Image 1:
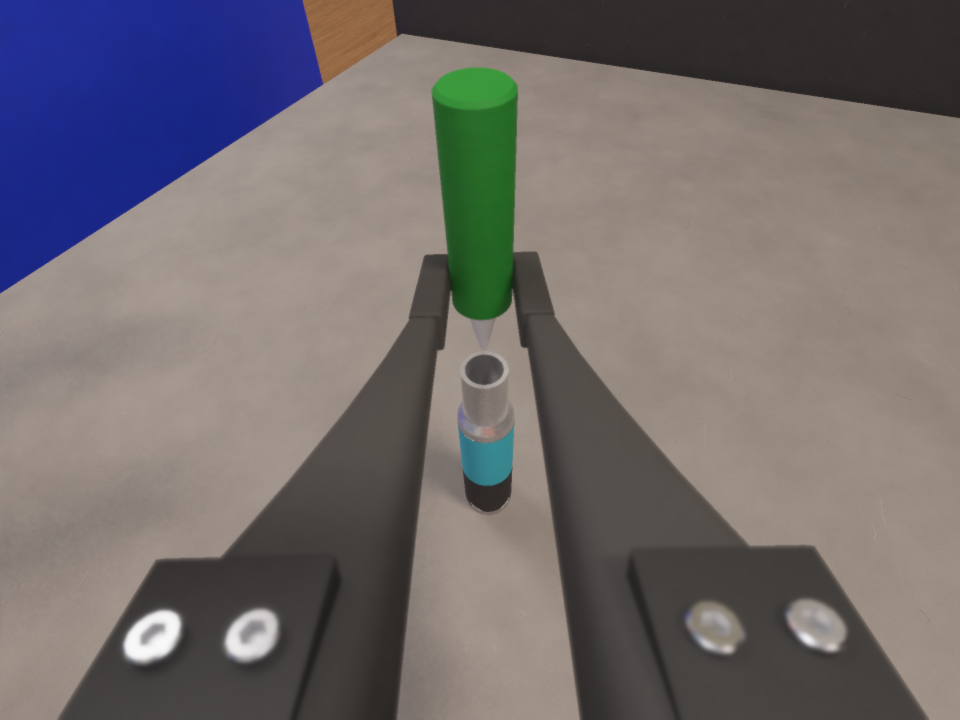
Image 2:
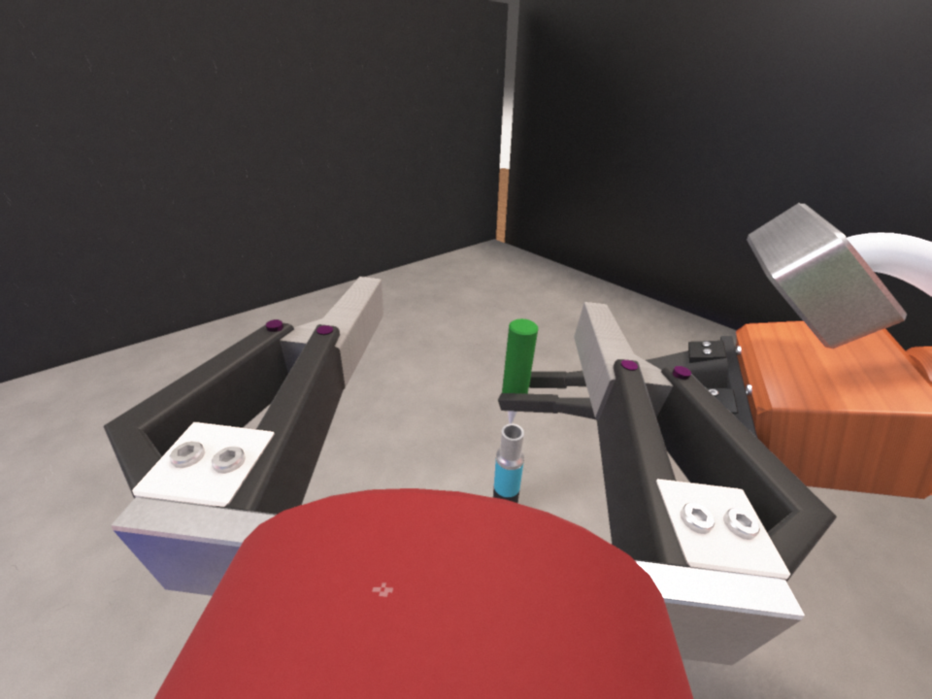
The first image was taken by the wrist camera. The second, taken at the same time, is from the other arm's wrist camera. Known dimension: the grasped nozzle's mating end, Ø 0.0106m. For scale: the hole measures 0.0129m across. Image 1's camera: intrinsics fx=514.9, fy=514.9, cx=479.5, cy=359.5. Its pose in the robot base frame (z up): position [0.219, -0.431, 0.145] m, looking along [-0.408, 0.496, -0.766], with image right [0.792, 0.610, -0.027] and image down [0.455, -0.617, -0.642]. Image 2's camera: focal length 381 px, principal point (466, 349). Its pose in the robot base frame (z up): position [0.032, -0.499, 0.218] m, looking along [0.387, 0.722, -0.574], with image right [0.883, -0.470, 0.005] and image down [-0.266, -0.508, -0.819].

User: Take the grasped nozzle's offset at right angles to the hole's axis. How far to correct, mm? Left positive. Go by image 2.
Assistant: -2.1 mm
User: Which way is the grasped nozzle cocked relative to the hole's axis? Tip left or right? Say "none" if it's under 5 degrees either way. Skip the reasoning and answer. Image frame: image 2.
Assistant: none
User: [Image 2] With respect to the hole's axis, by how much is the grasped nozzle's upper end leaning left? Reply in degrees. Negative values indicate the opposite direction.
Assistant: -1.3
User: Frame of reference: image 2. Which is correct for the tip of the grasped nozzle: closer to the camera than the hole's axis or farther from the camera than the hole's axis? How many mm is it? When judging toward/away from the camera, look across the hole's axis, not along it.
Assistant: farther, 0.6 mm
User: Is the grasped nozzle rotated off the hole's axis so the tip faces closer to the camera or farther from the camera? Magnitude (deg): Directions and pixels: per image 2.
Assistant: farther, 0.4 degrees
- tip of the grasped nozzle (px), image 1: (483, 347)
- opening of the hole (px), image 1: (484, 369)
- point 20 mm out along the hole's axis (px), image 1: (482, 327)
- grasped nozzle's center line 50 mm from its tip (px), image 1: (479, 216)
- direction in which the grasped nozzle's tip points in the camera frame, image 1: [0.03, 0.62, 0.78]
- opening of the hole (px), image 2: (512, 431)
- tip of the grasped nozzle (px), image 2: (510, 422)
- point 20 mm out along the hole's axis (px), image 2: (514, 411)
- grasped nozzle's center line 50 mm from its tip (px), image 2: (518, 367)
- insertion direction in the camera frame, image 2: [0.00, 0.82, 0.57]
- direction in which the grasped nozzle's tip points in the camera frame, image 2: [-0.03, 0.81, 0.58]
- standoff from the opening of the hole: 8.4 mm
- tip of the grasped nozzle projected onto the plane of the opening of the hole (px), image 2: (509, 430)
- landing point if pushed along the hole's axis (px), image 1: (484, 364)
